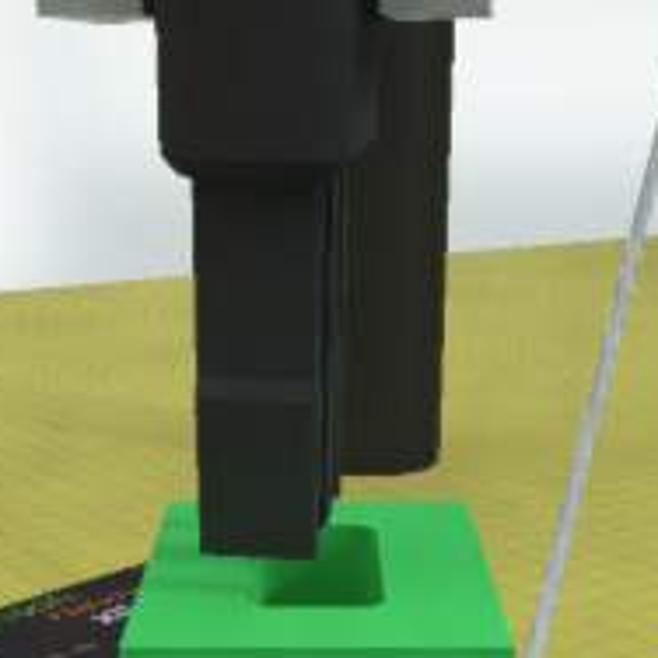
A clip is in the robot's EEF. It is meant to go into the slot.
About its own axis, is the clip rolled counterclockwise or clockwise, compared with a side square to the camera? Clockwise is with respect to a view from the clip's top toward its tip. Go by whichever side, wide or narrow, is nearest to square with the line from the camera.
clockwise

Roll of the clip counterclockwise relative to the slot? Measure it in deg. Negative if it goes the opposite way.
-7

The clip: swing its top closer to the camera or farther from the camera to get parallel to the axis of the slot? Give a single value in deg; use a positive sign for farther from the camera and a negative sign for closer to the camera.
1

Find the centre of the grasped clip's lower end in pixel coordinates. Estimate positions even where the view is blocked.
[274, 521]

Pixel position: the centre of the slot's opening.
[317, 563]

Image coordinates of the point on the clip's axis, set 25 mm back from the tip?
[275, 74]

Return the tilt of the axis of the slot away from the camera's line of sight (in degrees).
73 degrees

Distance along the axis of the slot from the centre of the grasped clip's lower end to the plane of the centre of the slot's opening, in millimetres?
2.5 mm

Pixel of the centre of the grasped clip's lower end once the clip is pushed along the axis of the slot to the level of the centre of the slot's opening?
[275, 559]
